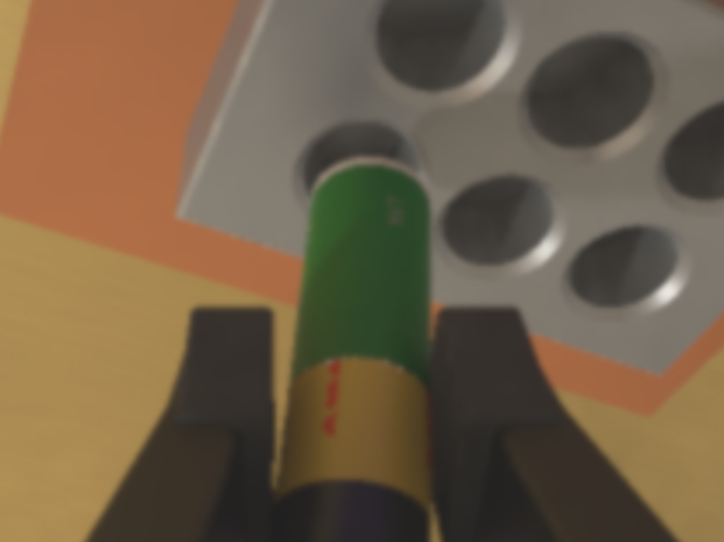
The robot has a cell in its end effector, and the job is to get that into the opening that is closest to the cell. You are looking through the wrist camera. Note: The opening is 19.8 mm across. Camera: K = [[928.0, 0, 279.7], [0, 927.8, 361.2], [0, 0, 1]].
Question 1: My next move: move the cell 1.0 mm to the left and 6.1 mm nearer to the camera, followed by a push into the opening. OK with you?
Not yet. That move goes the wrong way. Tilt the cell's back end 7 deg to the right and 4 deg nearer to the camera, pivoting on its tip. Shift the cell 1.0 mm to the left and 6.1 mm further from the camera. Then guide it straight in.
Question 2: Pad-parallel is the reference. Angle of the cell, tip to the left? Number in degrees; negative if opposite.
-6
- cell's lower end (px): (370, 203)
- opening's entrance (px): (361, 180)
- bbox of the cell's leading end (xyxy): [311, 155, 430, 247]
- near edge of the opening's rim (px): (355, 129)
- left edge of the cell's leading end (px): (311, 207)
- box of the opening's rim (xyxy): [303, 128, 419, 227]
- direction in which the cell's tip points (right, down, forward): [0.10, -0.77, 0.63]
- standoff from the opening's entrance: 15.5 mm
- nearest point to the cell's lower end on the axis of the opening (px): (367, 236)
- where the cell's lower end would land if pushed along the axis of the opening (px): (363, 148)
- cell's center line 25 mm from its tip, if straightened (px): (383, 313)
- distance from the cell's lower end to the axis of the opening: 6.2 mm
